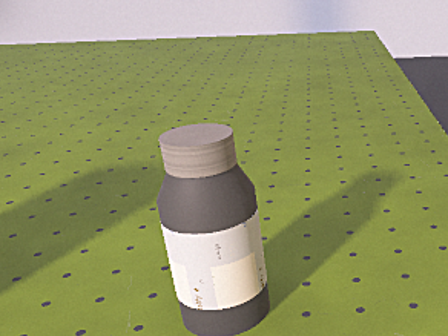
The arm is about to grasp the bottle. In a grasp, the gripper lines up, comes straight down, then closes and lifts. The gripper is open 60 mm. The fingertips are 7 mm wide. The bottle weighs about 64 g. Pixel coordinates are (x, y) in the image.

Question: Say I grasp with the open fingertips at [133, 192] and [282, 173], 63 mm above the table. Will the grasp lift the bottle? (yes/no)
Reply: yes
